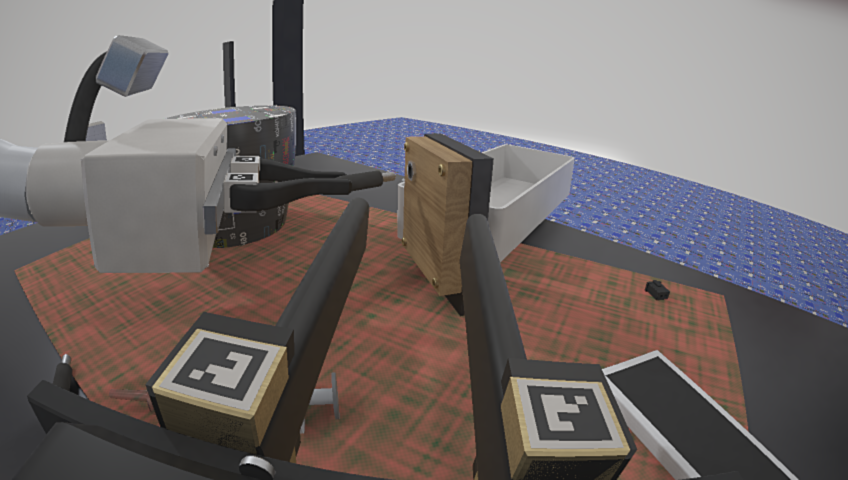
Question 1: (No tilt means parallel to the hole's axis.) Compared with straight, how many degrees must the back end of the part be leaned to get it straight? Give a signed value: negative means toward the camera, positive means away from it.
+18°
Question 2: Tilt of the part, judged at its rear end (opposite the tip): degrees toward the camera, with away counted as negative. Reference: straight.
18°
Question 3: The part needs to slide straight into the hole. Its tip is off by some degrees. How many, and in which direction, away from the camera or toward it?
18 degrees, away from the camera.
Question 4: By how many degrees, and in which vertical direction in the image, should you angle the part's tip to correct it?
4° down
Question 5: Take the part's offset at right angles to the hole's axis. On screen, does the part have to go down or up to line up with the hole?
Up
